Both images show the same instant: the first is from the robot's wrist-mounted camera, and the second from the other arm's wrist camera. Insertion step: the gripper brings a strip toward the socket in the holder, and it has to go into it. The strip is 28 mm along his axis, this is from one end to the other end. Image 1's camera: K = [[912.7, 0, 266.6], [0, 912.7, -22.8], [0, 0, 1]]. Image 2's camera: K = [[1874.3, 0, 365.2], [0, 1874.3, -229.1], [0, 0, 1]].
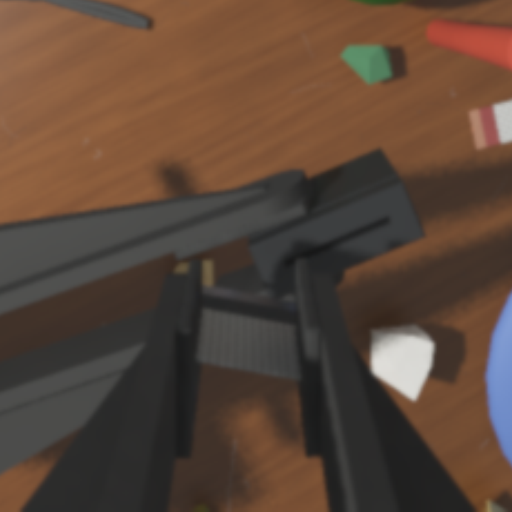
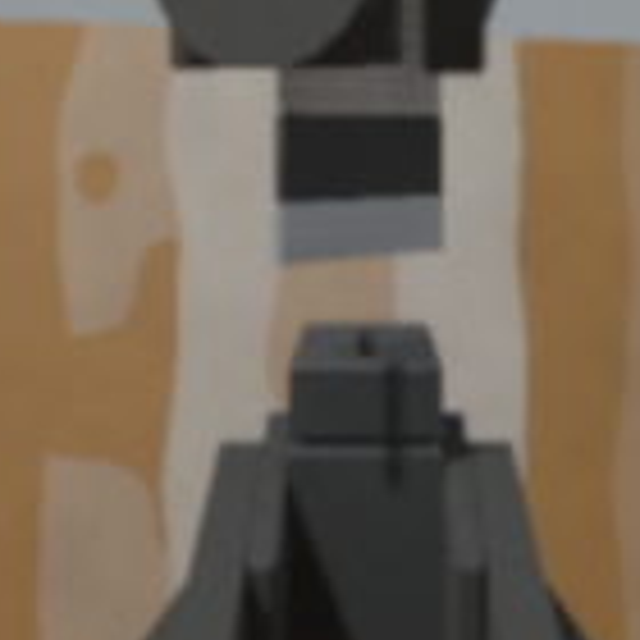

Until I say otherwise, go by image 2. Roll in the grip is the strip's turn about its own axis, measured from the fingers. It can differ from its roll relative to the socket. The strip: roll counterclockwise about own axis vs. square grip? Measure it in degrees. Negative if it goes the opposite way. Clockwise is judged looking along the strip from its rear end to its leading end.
-11
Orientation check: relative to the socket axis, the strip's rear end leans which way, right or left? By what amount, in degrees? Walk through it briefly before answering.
Leading end at [363, 257]
10 mm back along its center line: [363, 114]
If it were straight, that would be at [363, 114]
The difference has a component of 0.0 px right
At about 13.85 px/mm, that's 0.0 / 13.85 = 0.0 mm
Its rear end leans asin(0.0 / 10) = 0° that way
=> 0°
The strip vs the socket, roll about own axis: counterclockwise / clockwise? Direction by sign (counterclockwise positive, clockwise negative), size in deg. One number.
-34
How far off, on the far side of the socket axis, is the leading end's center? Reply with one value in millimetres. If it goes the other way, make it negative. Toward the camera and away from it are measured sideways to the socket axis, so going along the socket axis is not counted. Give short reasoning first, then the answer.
Image 2: leading end at [363, 257], socket at [365, 340]
Image 1: leading end at [248, 295], socket at [337, 242]
Let g be the gap along the axis, d the offset away from image 2's camera, and s the offset to the right in image 2
s ≈ -0.1 mm
In image 2 it looks 5.7 mm out along the axis: 0.99 g + 0.1 d = 5.7
In image 1 it looks -17.7 mm across the axis (right is positive): 0.99 d + 0.11 s = -17.7
Solving: g = 7.6 mm, d = -17.9 mm
=> -17.9
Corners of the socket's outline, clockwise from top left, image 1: [283, 262], [389, 217], [391, 223], [285, 268]
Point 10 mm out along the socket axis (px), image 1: [343, 261]
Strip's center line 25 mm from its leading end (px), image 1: [247, 358]
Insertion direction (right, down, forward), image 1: [-0.02, -0.03, 1.00]
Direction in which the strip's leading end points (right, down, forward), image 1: [-0.02, -0.03, 1.00]
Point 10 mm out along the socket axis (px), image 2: [365, 212]
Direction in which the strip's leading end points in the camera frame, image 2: [0.00, 0.98, -0.19]
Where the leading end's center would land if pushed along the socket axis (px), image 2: [363, 368]
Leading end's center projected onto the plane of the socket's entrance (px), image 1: [248, 279]
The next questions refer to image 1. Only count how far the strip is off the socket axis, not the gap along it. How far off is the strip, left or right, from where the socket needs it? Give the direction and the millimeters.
17.2 mm left
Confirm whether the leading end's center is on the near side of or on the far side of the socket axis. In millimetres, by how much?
Far side, 4.5 mm
